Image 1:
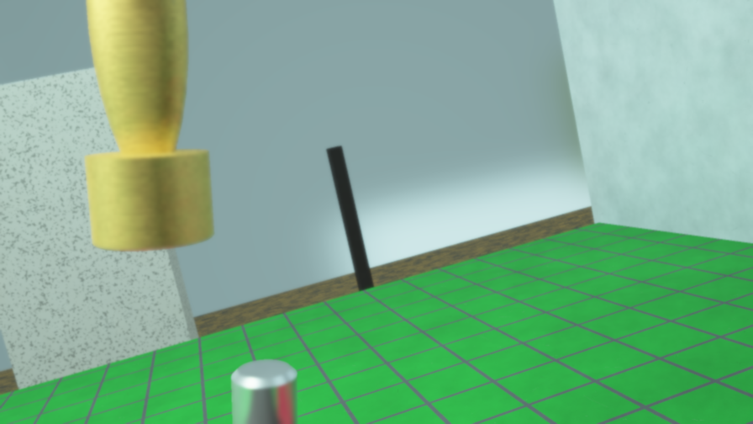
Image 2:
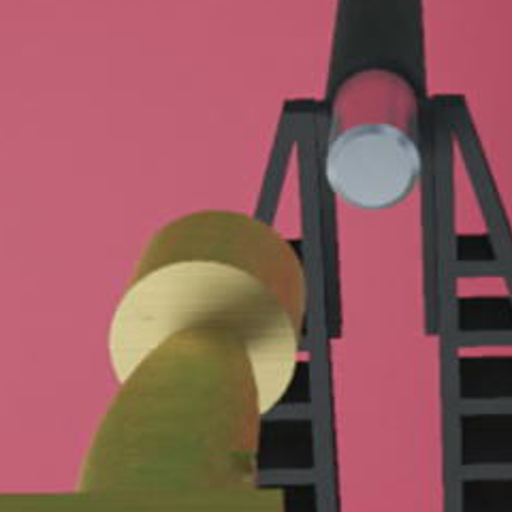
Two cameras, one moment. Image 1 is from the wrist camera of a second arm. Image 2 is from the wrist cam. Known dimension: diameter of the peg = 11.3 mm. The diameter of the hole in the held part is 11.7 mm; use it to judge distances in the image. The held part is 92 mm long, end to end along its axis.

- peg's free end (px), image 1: (264, 369)
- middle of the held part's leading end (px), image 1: (155, 239)
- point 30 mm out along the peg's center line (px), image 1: (260, 197)
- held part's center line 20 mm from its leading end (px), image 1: (145, 114)
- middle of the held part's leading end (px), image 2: (219, 289)
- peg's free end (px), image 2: (373, 170)
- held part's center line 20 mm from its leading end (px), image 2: (194, 375)
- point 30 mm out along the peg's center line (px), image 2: (369, 269)
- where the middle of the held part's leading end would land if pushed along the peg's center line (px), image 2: (239, 209)
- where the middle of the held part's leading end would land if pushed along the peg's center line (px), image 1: (161, 379)

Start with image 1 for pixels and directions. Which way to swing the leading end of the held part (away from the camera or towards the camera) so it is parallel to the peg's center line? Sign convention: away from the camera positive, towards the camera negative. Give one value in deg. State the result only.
0

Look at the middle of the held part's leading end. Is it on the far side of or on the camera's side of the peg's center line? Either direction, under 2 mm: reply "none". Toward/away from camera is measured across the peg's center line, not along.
none

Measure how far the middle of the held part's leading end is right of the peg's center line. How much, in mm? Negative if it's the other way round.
-17.1

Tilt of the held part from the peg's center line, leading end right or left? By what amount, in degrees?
2° right

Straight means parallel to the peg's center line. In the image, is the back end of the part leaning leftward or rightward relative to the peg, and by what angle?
Leftward, 2°
